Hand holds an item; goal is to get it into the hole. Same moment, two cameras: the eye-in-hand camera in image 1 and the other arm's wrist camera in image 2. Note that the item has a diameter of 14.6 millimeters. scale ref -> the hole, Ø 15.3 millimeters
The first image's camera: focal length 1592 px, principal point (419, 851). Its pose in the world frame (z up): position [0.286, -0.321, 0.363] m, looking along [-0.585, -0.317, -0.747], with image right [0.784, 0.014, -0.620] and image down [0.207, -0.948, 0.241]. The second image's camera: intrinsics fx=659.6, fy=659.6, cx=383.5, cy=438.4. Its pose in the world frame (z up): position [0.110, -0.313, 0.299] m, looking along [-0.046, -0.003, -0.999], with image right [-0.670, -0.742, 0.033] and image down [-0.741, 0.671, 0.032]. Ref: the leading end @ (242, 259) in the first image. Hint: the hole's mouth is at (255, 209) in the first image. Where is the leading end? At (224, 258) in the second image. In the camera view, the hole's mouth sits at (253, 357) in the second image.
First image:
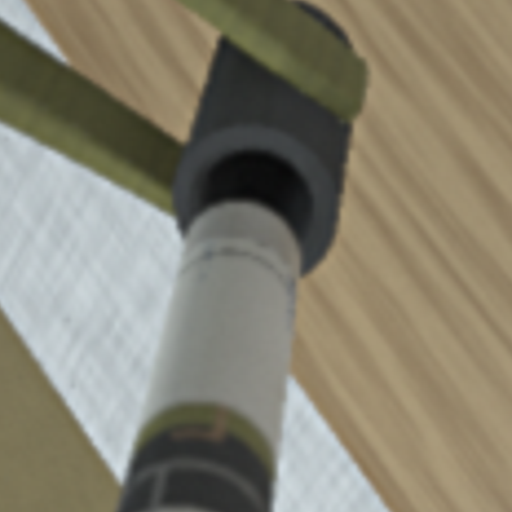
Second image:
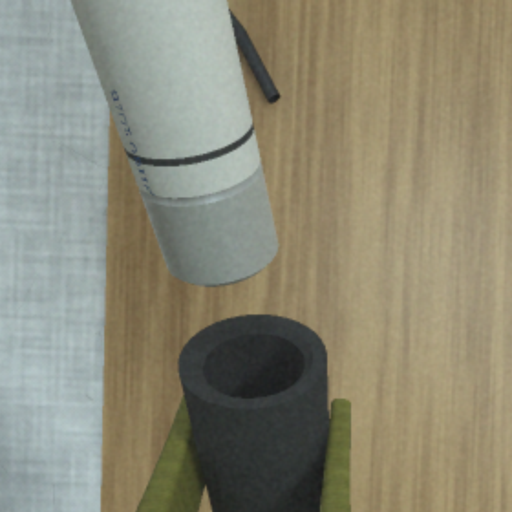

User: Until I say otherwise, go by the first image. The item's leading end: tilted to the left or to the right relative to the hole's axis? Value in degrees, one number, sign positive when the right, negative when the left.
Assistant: -1.0
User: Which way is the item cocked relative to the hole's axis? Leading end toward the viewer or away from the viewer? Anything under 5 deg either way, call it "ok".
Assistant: Away
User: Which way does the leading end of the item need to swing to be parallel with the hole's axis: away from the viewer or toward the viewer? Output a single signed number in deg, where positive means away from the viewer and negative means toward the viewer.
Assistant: -6.5
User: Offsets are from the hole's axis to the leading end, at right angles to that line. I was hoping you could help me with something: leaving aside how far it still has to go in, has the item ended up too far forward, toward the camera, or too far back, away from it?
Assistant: forward
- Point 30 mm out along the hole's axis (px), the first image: (229, 328)
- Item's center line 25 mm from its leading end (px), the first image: (226, 346)
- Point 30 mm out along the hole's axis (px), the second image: (227, 159)
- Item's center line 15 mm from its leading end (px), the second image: (191, 143)
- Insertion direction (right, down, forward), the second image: [-0.04, 0.69, 0.72]
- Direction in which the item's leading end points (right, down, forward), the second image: [0.07, 0.68, 0.73]
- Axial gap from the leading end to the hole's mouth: 17 mm
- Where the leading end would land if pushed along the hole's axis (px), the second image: (240, 361)
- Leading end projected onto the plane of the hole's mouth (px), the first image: (256, 194)
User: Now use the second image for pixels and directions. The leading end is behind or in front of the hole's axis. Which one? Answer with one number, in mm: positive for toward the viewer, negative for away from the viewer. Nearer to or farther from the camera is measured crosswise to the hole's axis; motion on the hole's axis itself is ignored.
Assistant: 0
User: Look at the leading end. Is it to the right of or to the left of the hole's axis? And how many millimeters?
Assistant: 2 mm left
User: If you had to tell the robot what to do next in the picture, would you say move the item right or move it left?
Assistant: I'd say move it right.
